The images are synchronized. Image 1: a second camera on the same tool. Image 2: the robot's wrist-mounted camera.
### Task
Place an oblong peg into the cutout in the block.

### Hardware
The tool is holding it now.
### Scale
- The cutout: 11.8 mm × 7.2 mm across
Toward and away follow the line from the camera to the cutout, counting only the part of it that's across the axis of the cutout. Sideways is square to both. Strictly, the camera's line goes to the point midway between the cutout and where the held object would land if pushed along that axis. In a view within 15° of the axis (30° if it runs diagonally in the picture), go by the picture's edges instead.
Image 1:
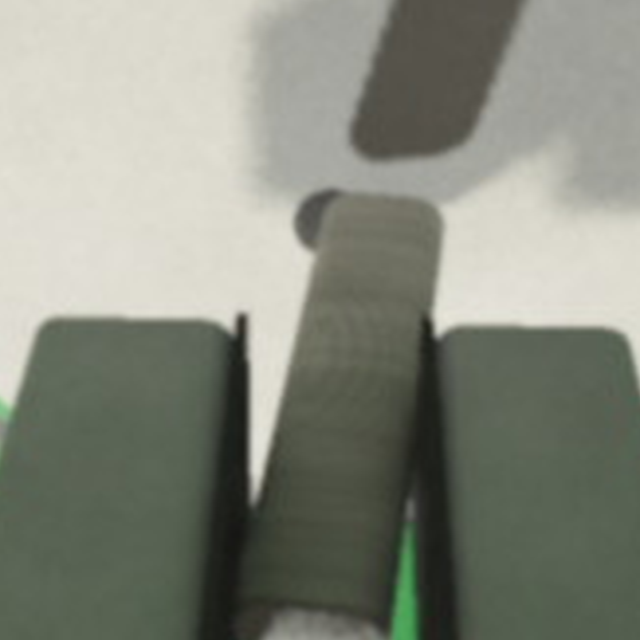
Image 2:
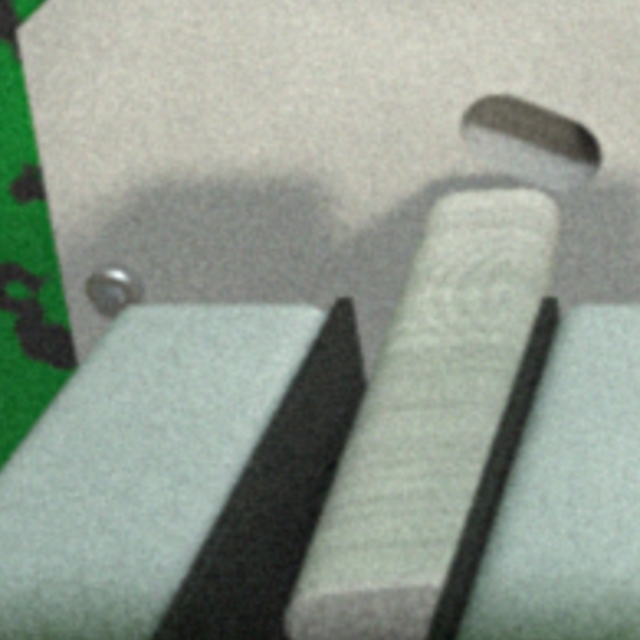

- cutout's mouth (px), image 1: (356, 235)
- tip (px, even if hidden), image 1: (384, 219)
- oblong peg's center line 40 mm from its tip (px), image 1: (317, 583)
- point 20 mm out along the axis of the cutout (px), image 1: (356, 368)
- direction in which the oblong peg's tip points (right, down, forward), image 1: [0.11, -0.63, 0.77]
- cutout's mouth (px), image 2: (531, 143)
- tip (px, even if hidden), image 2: (495, 219)
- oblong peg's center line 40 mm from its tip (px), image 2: (401, 569)
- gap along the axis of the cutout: 4.6 mm
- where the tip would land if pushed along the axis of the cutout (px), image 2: (508, 188)
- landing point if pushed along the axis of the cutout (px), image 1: (384, 192)

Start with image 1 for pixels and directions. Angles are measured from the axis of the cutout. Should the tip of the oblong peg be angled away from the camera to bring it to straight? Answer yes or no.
yes

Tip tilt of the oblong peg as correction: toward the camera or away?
As correction, the tip should be tilted 5° away from the camera.

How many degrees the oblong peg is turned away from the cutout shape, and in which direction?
26° counterclockwise

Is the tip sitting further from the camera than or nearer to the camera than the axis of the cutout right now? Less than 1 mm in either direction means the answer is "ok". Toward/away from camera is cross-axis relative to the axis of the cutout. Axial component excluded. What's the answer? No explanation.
nearer

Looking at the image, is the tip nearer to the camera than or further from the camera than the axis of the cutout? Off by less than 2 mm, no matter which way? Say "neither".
nearer

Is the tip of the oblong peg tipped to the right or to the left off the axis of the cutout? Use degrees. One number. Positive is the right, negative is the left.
7

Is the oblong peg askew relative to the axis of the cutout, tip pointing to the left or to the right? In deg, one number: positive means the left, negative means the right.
-7

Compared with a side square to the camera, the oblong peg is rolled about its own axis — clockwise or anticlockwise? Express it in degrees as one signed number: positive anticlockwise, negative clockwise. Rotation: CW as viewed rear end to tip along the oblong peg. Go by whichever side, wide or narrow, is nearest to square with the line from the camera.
7

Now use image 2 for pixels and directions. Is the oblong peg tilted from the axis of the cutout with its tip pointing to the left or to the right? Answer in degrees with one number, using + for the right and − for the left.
-4

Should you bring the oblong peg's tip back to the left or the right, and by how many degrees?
The right, 4°

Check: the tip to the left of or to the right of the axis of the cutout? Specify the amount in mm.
left, 0.3 mm
